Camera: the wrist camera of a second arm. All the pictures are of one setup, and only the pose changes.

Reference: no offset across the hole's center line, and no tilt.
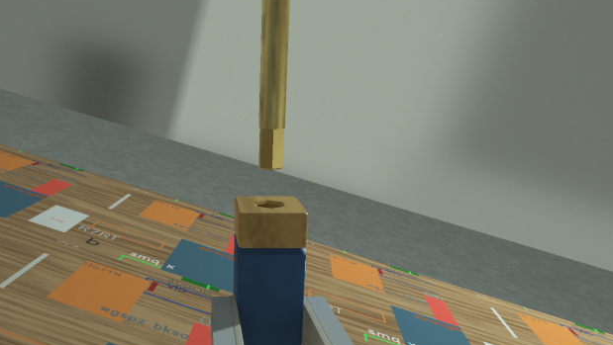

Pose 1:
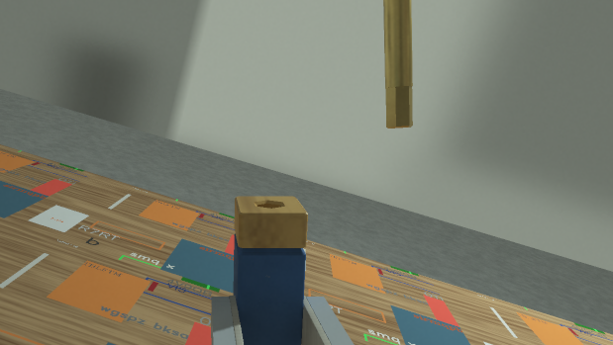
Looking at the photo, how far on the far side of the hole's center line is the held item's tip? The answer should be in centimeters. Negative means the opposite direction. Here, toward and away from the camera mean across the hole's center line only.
1.05
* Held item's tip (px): (399, 127)

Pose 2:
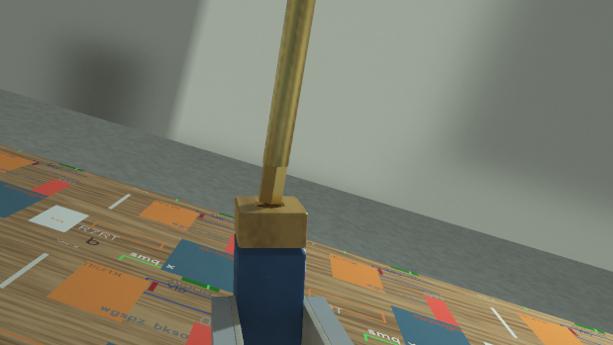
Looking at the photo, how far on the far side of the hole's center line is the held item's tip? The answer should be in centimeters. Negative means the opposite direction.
0.01
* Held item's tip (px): (269, 202)

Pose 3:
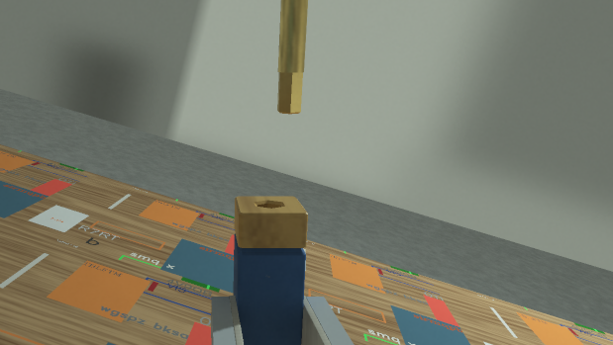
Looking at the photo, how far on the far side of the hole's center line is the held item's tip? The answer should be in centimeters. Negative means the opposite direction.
0.58
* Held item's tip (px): (288, 112)

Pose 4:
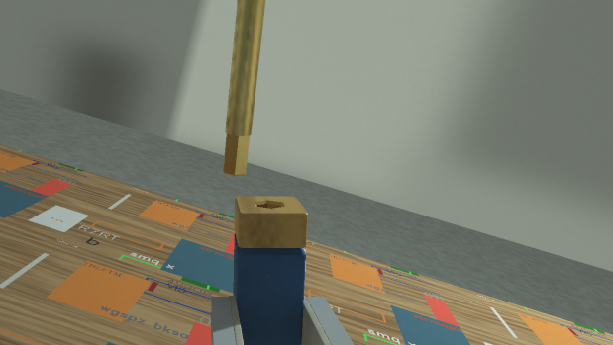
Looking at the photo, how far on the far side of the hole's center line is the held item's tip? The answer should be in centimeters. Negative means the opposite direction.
-0.12
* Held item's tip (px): (234, 173)

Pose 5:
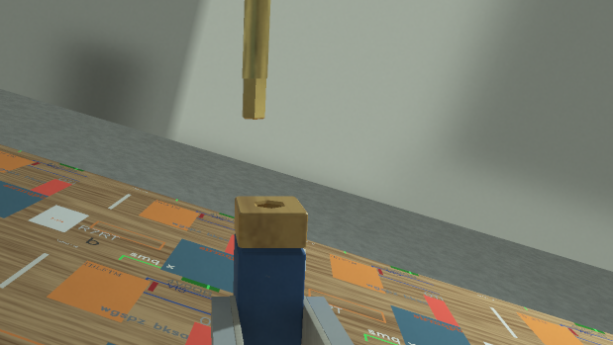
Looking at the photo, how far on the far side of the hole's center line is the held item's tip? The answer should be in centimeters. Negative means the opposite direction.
0.62
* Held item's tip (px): (253, 118)

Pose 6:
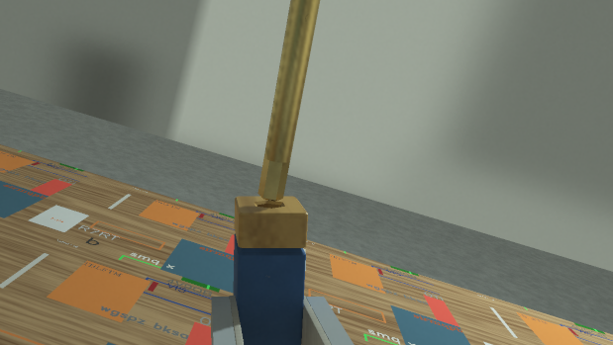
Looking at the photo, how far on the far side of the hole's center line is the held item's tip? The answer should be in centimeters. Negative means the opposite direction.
-0.14
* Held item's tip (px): (270, 197)

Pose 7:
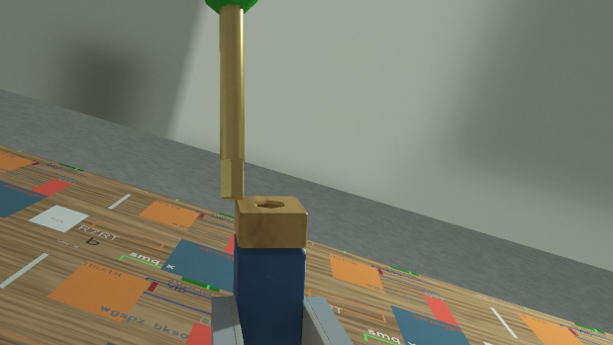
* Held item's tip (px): (232, 199)
